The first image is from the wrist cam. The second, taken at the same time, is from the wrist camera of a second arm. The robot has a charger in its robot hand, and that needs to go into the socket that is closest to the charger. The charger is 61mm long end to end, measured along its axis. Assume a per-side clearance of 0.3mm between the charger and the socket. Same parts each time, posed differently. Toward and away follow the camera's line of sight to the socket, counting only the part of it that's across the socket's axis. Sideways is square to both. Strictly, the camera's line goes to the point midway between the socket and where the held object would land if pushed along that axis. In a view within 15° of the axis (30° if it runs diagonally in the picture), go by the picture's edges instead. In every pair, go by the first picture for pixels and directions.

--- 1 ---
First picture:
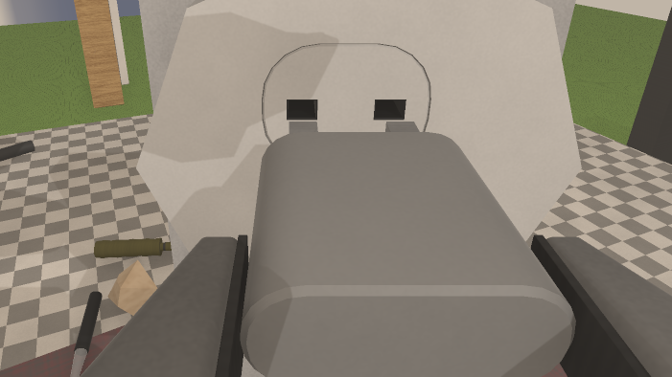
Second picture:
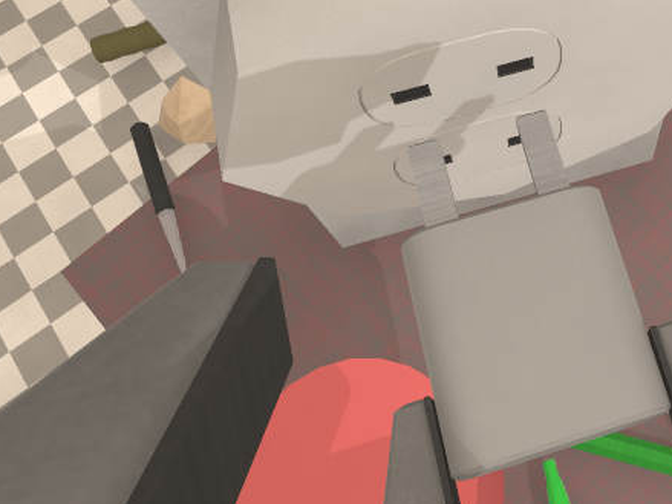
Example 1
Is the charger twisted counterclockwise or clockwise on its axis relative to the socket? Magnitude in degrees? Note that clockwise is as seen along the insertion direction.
0.0°

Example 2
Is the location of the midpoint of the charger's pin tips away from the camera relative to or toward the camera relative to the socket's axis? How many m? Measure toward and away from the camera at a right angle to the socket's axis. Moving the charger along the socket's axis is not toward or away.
0.0000 m

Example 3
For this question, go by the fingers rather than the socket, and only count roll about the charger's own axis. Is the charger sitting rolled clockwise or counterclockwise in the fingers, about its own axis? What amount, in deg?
0.0°

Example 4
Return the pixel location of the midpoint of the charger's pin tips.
x=350, y=128

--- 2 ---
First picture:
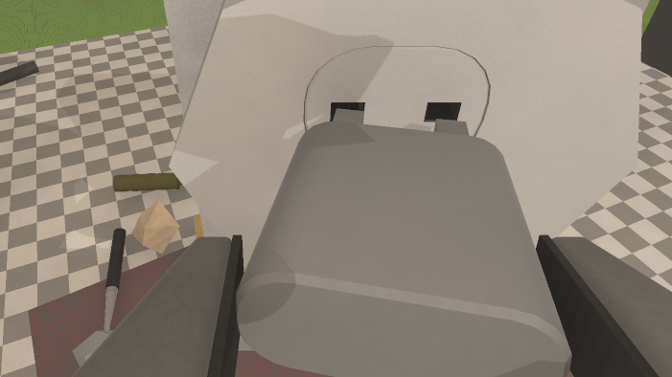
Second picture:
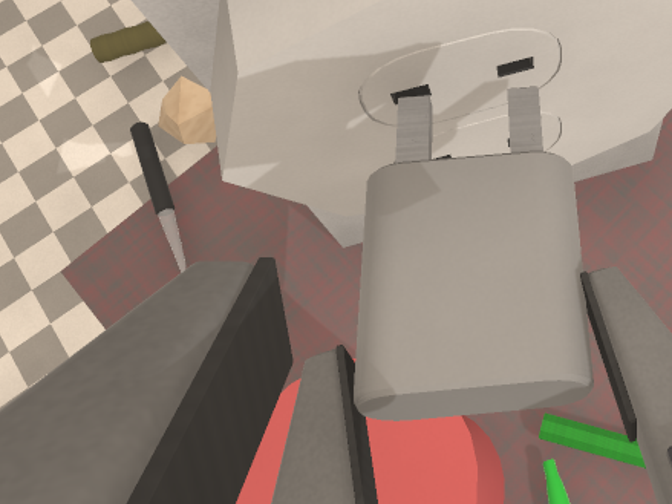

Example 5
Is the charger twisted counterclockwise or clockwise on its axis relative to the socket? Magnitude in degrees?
0.0°

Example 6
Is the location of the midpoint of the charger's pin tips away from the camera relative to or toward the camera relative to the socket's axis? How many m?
Away, 0.0002 m

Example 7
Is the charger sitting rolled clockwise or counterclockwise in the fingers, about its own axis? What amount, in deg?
Clockwise, 1.1°

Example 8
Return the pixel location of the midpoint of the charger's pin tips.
x=398, y=121
